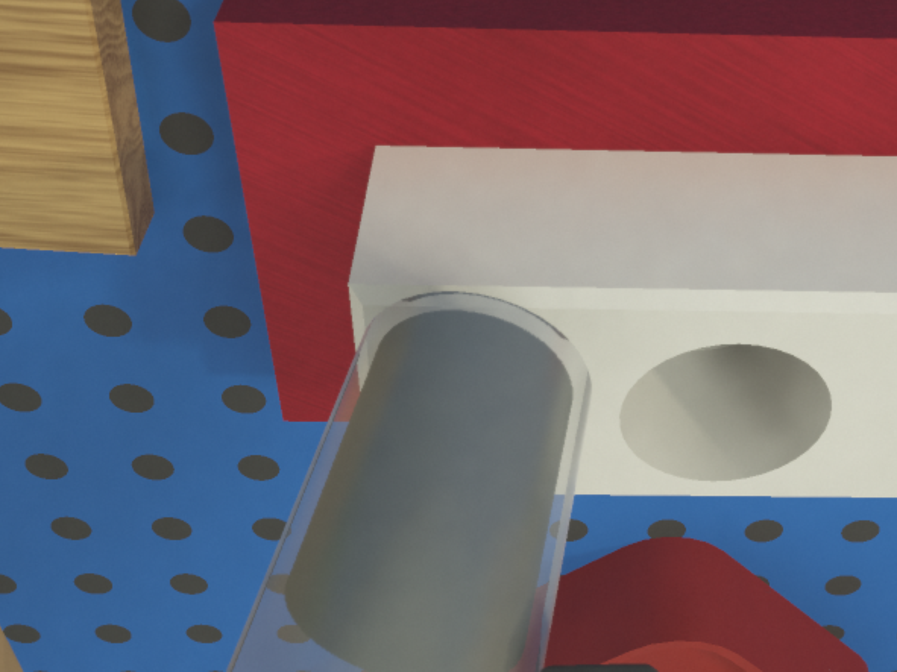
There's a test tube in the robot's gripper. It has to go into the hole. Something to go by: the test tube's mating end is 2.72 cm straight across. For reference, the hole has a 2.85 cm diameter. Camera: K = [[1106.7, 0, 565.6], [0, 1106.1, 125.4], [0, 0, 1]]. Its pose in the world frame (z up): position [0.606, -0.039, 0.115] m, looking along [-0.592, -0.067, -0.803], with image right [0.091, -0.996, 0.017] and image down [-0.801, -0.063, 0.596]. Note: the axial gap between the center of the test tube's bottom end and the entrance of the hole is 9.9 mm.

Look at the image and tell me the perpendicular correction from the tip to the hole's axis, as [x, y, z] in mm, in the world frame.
[-18.4, -33.7, 0.0]
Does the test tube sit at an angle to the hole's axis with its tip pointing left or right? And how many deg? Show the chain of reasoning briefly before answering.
Tip at (476, 369)
30 mm back along its center line: (405, 614)
If it were straight, that would be at (461, 617)
The difference has a component of 55.4 px left
At about 10.62 px/mm, that's 55.4 / 10.62 = 5.2 mm
Its rear end leans asin(5.2 / 30) = 10° that way, so its tip points right
Answer: right, 10°
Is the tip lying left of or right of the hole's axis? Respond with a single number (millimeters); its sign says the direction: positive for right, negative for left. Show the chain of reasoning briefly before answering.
Tip at (476, 369), hole at (725, 416)
Gap along the axis ≈ 9.9 mm
Pushed straight in, it lands at (480, 307)
Its miss has a component of 237.0 px left
Scale that way ≈ 7.79 px/mm
Offset = 237.0 / 7.79 = 30.4 mm
Answer: -30.4
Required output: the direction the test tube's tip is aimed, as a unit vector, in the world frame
[0.02, -0.17, -0.98]
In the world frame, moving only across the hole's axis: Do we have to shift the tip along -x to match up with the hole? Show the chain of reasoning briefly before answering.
Move right ≈ 30.4 mm, along [0.15, -0.99, 0.00]
Move farther from the camera ≈ 23.4 mm, along [-0.99, -0.15, 0.00]
x: 30.4 × 0.15 + 23.4 × -0.99 = -18.6 mm
Answer: yes
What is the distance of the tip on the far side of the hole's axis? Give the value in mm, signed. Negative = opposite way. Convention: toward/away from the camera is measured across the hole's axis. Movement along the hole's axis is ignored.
-23.4
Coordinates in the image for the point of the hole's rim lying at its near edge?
(727, 344)
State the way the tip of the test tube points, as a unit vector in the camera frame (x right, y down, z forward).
[0.16, -0.59, 0.79]
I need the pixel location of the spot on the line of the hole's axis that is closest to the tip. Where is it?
(735, 479)
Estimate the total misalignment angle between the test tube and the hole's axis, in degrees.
10°
